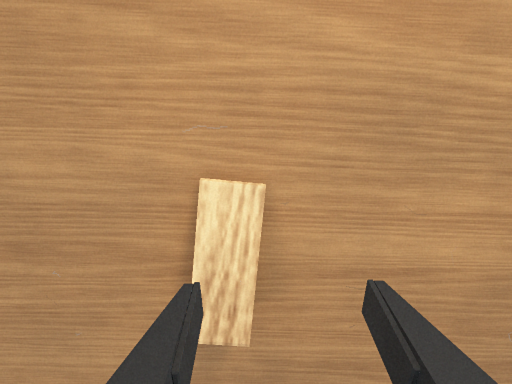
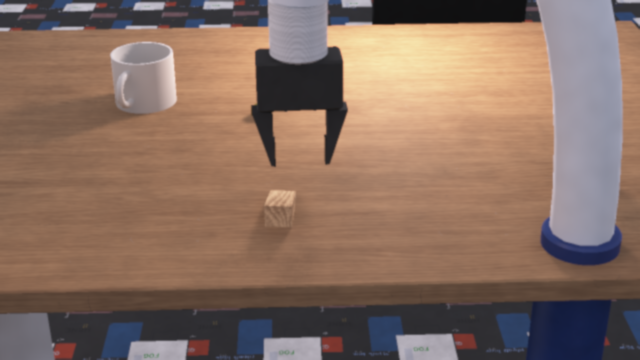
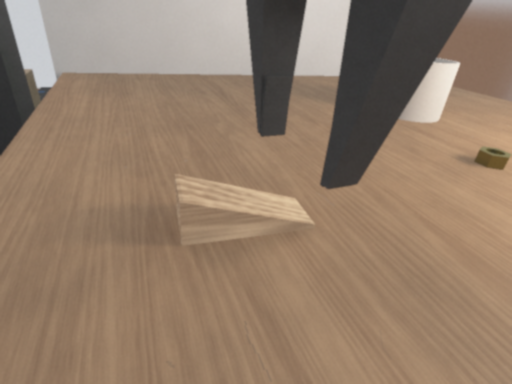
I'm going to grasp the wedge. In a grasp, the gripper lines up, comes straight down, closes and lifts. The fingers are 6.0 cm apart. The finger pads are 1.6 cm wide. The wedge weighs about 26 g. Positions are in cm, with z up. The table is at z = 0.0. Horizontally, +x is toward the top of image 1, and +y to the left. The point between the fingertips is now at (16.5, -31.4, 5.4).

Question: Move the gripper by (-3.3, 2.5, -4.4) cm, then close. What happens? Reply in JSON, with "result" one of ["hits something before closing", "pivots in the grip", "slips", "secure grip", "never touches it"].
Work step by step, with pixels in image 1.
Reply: Open fingertips: (173, 285) and (282, 284)
Their height above the table: 1.1 cm
Way in: clear.
The fingers overlap it by 1.3 cm from their tips.
Width at the pads: 3.4 cm
Once gripped, the pads press on it about 5° from head-on.
Weight: about 26 g
Center of mass: (225, 276), 0.6 cm horizontally from the middle of where it's gripped
The pads can hold that.
Answer: {"result": "secure grip"}
